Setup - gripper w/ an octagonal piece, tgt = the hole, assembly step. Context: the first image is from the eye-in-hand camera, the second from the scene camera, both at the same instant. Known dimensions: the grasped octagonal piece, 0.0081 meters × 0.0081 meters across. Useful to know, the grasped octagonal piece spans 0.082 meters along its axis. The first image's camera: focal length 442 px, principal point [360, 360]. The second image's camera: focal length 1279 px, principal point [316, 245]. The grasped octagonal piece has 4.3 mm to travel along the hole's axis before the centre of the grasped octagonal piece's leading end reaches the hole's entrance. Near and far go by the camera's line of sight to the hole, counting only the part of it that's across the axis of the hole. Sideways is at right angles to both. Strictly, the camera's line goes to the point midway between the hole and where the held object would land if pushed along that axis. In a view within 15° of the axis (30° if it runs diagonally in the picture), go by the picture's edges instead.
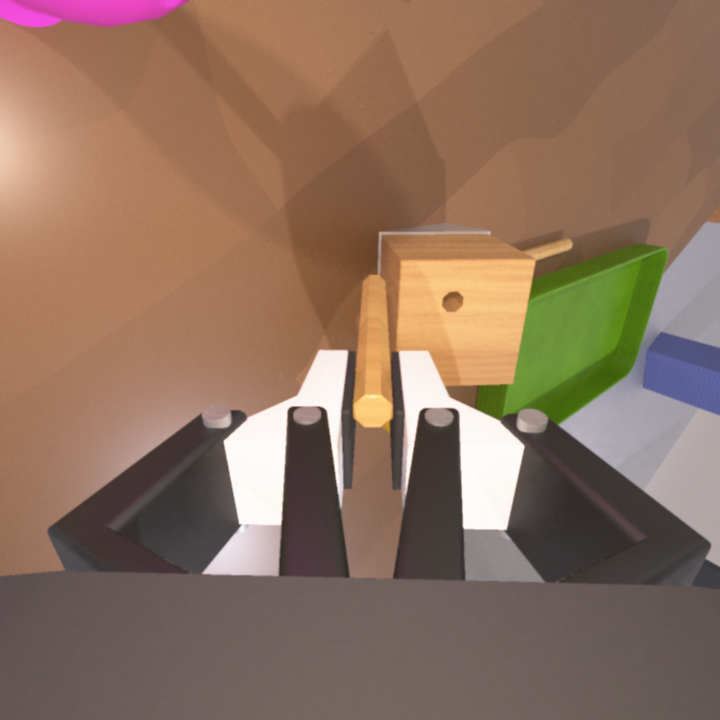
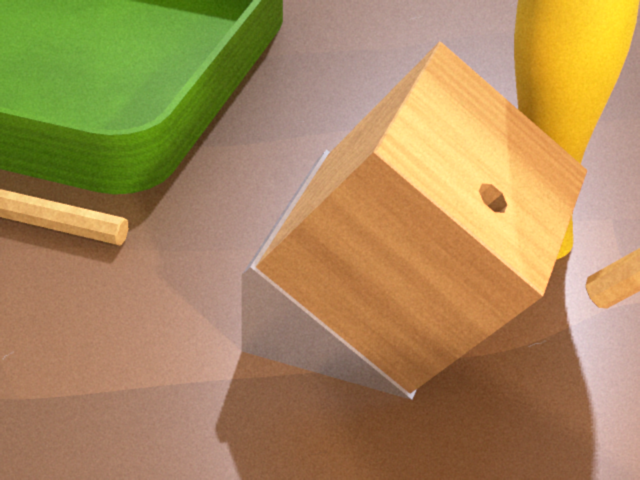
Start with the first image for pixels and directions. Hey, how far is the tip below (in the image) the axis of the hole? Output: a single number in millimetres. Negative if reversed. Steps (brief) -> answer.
Tip at [374, 285], hole at [452, 302]
Gap along the axis ≈ 4.3 mm
Pushed straight in, it lands at [372, 282]
Its miss has a component of 22.3 px up in the image
Scale that way ≈ 2.51 px/mm
Offset = 22.3 / 2.51 = 8.9 mm
=> -8.9
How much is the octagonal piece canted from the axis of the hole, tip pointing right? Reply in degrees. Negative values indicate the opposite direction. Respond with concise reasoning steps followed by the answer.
Tip at [374, 285]
50 mm back along its center line: [373, 344]
If it were straight, that would be at [397, 338]
The difference has a component of 23.2 px left
At about 3.68 px/mm, that's 23.2 / 3.68 = 6.3 mm
Its tail end leans asin(6.3 / 50) = 7° that way, so its tip points right
=> 7
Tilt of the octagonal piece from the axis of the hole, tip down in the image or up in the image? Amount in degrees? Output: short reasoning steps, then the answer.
Tip at [374, 285]
50 mm back along its center line: [373, 344]
If it were straight, that would be at [397, 338]
The difference has a component of 5.9 px down in the image
At about 3.4 px/mm, that's 5.9 / 3.4 = 1.7 mm
Its tail end leans asin(1.7 / 50) = 2° that way, so its tip points up in the image
=> Up, 2°
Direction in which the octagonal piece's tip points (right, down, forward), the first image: [0.03, -0.47, 0.88]
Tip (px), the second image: [595, 293]
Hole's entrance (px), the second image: [493, 197]
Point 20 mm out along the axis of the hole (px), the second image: [548, 151]
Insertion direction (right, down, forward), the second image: [-0.55, 0.51, 0.66]
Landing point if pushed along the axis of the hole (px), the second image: [583, 302]
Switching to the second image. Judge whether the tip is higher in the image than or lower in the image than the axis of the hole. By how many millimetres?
Lower, 33.0 mm
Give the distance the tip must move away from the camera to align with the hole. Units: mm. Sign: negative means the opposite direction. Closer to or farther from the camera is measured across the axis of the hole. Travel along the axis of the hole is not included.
-2.3
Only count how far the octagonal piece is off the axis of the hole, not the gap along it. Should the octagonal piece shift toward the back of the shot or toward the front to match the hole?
Toward the front
